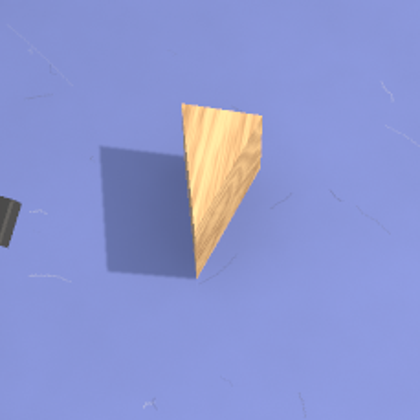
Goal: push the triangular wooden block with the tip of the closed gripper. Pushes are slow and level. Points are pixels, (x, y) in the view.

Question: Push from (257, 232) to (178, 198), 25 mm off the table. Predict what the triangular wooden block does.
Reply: It slides, and turns clockwise by about 45° (seen from above).
